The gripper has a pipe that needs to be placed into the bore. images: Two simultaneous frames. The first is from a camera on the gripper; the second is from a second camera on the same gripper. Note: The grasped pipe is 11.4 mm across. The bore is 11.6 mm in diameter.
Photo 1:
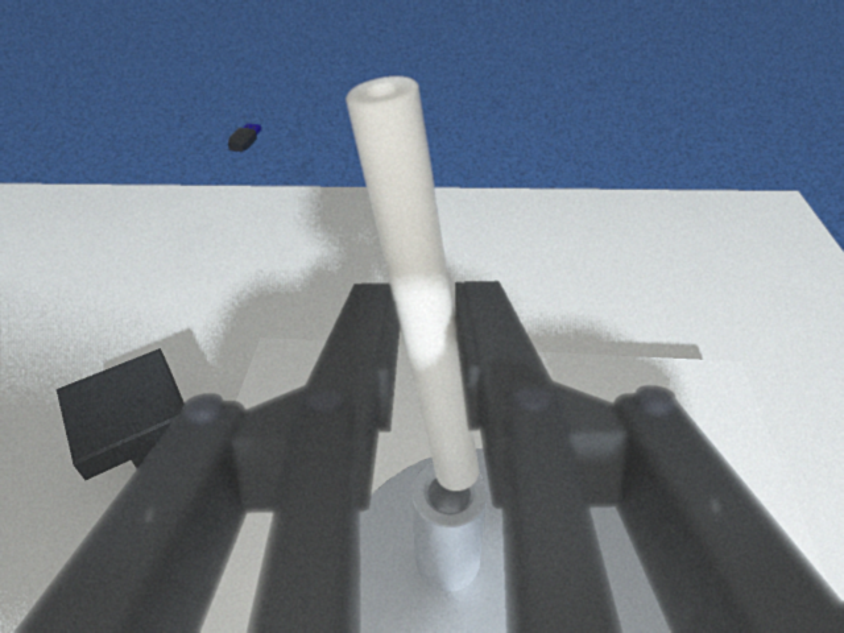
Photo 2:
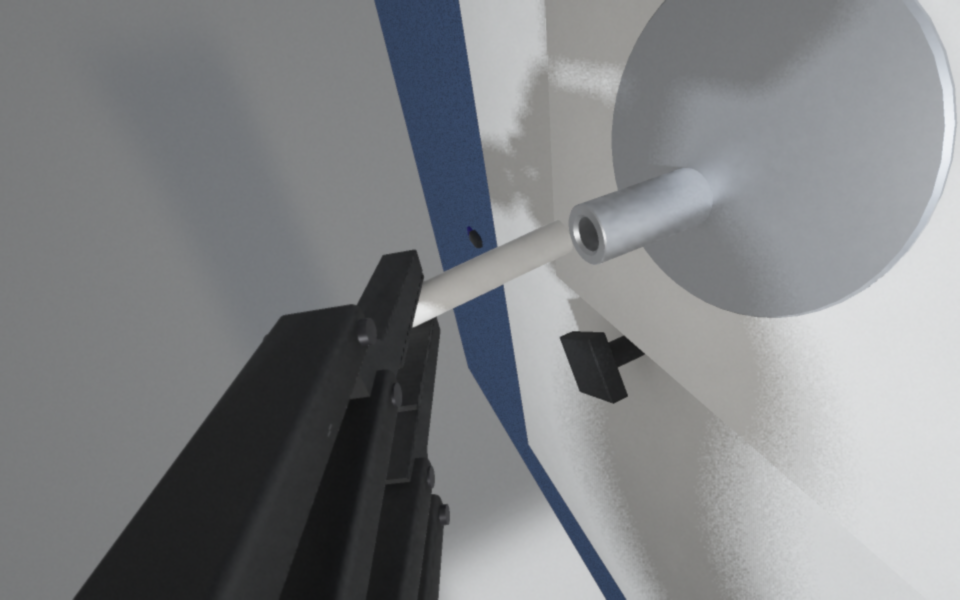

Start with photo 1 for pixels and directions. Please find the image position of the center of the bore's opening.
(449, 490)

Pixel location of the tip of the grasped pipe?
(457, 471)

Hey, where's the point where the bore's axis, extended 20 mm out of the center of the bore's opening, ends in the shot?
(450, 449)

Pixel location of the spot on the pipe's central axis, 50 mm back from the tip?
(429, 331)

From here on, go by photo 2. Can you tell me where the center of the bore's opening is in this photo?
(585, 235)

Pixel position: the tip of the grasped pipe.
(562, 236)

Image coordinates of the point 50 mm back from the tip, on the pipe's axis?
(420, 303)

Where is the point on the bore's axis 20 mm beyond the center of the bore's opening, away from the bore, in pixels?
(531, 255)

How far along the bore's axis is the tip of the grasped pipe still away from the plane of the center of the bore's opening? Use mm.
7.7 mm

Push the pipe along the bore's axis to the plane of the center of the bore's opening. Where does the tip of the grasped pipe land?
(583, 228)

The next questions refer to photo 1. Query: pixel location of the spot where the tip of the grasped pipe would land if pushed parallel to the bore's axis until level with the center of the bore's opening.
(456, 487)

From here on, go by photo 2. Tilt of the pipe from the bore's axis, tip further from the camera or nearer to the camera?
nearer

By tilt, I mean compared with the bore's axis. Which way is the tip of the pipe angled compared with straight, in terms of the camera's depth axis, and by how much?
Toward the camera, 7°

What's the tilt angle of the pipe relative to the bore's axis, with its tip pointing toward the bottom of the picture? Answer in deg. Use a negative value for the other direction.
-5

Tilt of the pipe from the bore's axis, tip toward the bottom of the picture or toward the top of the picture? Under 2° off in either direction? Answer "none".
up

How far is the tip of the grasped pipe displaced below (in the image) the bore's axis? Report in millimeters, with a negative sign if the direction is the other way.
-2.4

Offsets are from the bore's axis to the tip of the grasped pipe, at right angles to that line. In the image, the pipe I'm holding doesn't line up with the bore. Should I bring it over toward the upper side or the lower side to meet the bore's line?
lower

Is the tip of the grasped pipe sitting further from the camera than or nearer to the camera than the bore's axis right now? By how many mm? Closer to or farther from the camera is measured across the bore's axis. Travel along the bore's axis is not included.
nearer, 0.1 mm

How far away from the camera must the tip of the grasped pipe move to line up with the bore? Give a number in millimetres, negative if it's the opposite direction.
0.1

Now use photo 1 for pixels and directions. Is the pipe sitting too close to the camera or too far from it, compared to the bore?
Too far

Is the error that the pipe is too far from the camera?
Yes
